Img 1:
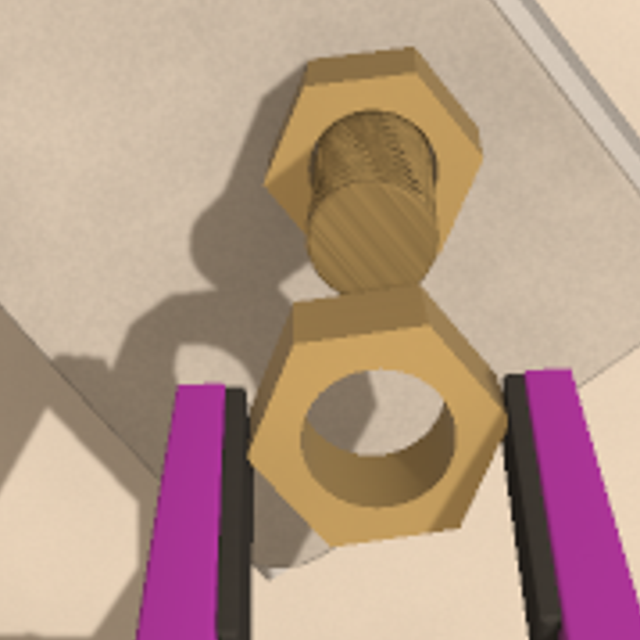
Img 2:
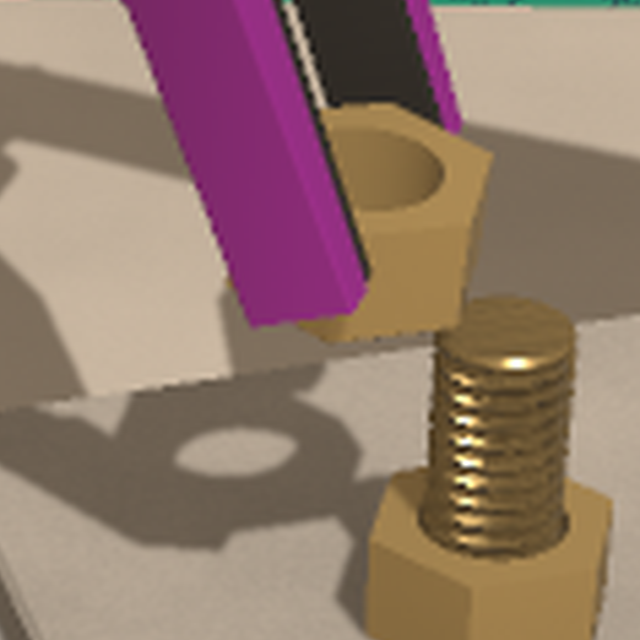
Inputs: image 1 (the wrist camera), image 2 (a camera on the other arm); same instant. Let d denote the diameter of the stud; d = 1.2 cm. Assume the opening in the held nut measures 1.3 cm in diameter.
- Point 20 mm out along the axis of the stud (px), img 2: (523, 105)
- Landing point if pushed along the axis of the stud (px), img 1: (372, 378)
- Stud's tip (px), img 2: (506, 328)
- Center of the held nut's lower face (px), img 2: (353, 274)
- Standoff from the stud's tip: 2.4 mm
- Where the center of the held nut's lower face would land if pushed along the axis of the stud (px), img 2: (351, 299)
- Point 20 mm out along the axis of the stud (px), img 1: (370, 346)
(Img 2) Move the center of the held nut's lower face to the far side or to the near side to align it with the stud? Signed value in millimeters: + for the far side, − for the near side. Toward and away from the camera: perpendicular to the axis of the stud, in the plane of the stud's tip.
-3.6
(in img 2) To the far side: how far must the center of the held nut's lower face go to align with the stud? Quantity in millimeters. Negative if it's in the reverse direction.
-3.6
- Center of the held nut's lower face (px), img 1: (372, 391)
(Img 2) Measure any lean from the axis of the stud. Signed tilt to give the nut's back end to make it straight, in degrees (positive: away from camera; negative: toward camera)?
+4.1°
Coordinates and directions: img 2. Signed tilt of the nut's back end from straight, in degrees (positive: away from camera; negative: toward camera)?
-4.1°
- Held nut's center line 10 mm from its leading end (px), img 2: (364, 170)
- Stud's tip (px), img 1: (371, 244)
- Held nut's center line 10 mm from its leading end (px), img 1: (378, 439)
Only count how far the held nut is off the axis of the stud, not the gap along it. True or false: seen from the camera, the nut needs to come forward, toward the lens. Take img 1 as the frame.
True
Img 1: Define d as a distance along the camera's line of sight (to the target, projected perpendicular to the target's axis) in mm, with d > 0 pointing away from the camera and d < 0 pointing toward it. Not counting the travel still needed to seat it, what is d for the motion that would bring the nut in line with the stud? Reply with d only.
-13.4
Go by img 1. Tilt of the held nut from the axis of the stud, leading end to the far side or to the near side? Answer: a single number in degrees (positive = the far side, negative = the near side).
4.6
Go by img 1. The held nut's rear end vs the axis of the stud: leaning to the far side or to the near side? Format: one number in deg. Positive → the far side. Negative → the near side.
-4.6
